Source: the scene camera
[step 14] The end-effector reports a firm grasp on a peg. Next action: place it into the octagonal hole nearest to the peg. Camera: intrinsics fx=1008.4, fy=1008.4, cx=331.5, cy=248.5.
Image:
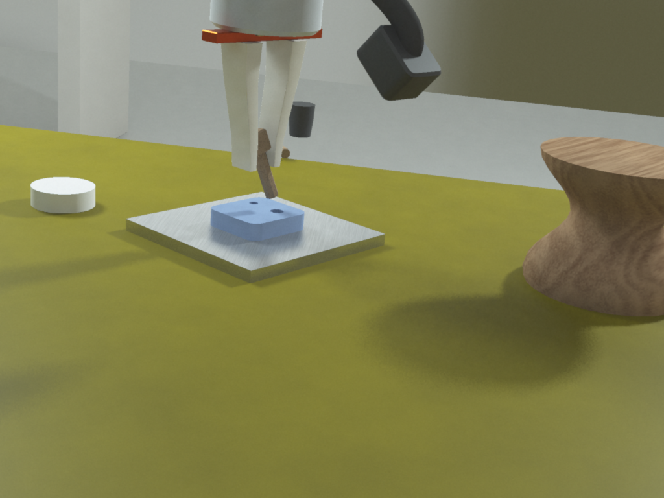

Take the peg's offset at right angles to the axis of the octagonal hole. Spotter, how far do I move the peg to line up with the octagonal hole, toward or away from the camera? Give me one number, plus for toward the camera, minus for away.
+3 mm

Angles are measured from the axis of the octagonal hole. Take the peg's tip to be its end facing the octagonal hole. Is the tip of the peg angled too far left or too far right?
Too far right

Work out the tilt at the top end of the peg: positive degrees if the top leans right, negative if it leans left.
-20°

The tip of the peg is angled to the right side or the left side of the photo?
It is angled to the right side.

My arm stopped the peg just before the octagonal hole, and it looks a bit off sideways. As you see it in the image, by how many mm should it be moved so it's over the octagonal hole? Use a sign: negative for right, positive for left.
-4 mm

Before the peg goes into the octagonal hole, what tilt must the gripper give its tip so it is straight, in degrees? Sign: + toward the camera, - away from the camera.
+8°
